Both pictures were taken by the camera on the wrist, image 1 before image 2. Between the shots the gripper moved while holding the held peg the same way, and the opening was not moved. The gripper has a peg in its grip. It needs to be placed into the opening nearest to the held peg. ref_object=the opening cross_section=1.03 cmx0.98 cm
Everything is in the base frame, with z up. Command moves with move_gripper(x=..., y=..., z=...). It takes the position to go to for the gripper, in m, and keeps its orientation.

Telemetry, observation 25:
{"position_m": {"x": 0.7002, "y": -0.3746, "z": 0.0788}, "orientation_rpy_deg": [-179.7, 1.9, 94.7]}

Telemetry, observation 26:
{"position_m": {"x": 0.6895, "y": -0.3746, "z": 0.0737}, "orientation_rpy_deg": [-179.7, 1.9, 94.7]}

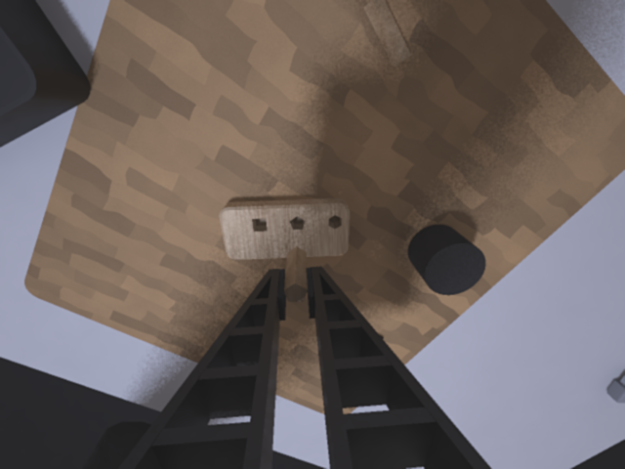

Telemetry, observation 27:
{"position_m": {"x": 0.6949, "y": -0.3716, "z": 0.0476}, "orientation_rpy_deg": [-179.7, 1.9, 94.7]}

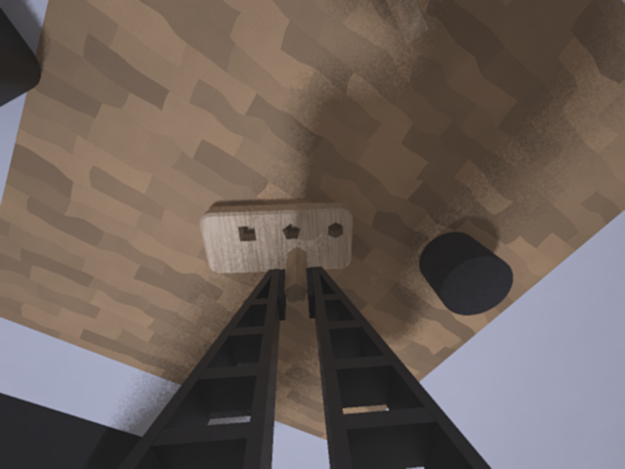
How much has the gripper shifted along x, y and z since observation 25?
{"x": -0.0053, "y": 0.0030, "z": -0.0312}
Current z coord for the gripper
0.0476 m
